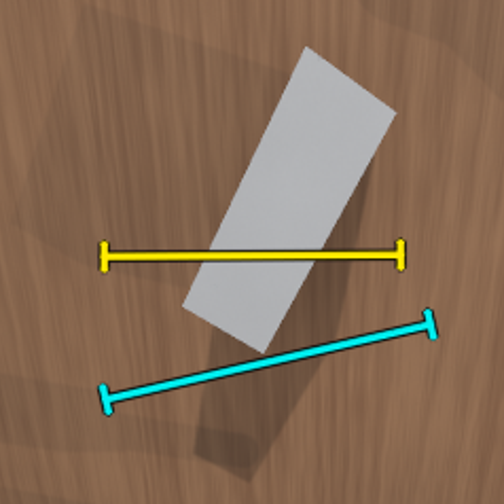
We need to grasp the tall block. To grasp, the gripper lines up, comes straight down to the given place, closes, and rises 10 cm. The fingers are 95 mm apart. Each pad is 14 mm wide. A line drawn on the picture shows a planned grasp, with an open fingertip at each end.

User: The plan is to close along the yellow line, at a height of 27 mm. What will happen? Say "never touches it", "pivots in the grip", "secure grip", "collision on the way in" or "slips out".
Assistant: secure grip
